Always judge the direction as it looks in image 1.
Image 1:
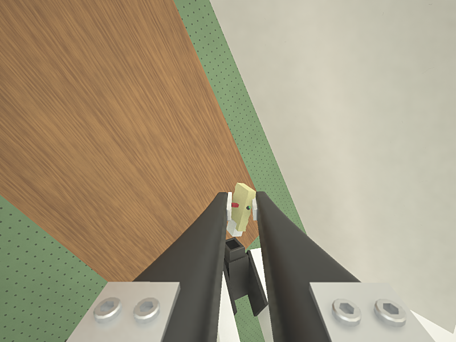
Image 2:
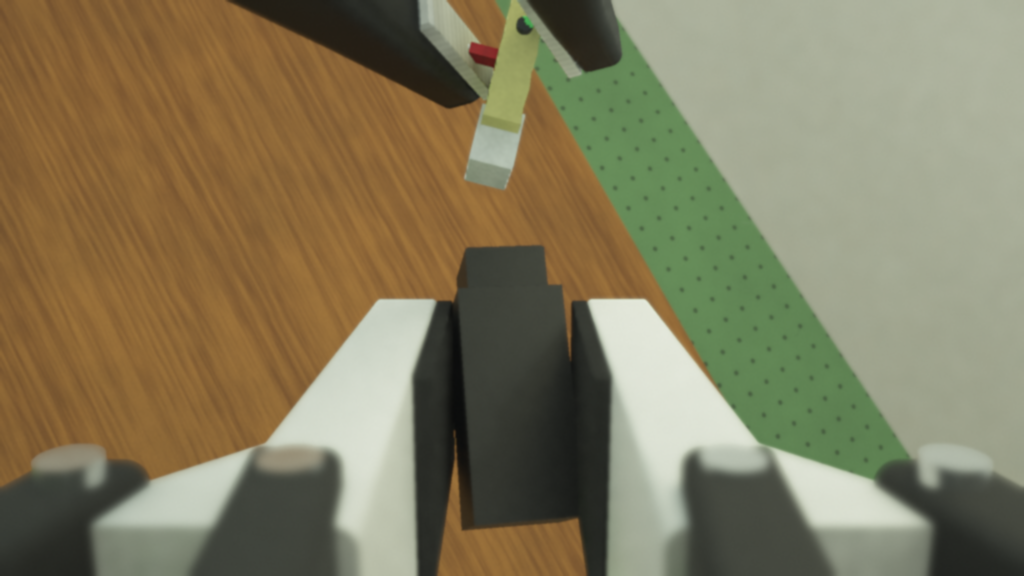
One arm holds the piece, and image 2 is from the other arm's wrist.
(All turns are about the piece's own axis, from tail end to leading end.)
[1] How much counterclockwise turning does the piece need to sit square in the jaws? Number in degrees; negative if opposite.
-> -30
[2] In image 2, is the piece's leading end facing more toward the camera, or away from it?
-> Toward
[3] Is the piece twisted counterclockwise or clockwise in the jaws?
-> Counterclockwise
